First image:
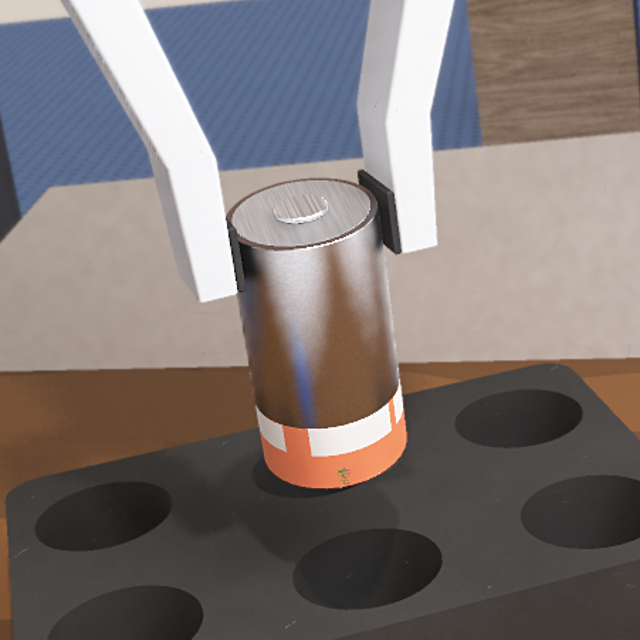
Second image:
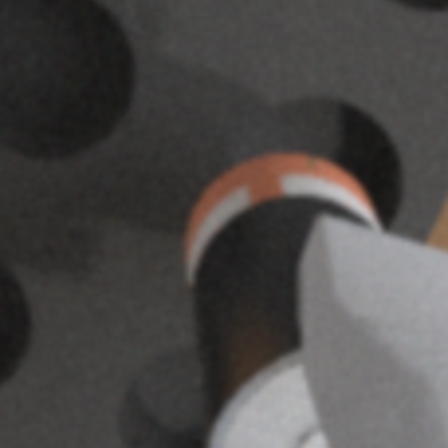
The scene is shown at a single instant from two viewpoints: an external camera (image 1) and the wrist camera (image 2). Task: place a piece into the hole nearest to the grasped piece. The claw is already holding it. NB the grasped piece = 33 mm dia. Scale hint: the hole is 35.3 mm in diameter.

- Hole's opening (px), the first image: (367, 567)
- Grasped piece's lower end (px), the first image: (335, 445)
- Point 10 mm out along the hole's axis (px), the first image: (361, 529)
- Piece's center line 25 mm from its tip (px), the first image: (322, 354)
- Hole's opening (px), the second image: (313, 183)
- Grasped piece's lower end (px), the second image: (281, 242)
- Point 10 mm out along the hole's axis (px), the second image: (314, 201)
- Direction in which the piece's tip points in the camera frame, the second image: [-0.13, -0.34, 0.93]
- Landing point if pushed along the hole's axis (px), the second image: (283, 183)
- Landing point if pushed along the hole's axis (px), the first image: (352, 558)
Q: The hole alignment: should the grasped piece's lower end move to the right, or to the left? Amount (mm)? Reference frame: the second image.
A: Right, 5.9 mm
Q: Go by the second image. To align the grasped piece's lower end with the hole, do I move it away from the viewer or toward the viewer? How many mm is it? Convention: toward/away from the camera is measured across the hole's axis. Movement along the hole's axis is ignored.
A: Away, 0.1 mm
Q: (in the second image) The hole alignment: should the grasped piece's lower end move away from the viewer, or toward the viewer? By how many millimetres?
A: Away, 0.1 mm
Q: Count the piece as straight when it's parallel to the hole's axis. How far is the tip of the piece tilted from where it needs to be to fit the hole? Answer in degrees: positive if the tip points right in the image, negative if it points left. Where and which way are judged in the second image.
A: -7°
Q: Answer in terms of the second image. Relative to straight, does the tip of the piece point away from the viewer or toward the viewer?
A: toward
